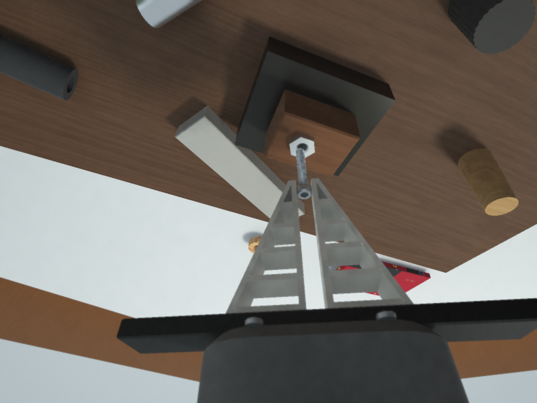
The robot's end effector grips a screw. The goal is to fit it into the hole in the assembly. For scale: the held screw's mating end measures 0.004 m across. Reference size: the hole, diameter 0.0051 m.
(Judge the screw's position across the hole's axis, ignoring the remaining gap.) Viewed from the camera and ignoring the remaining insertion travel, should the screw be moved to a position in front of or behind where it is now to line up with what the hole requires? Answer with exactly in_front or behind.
behind
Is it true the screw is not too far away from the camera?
Yes
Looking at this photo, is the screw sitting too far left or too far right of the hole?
It's sitting too far left.
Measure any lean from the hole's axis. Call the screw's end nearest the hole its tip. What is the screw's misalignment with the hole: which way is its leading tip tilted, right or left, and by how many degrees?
Left, 3 degrees
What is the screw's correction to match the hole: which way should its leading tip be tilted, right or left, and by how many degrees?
Right, 3 degrees
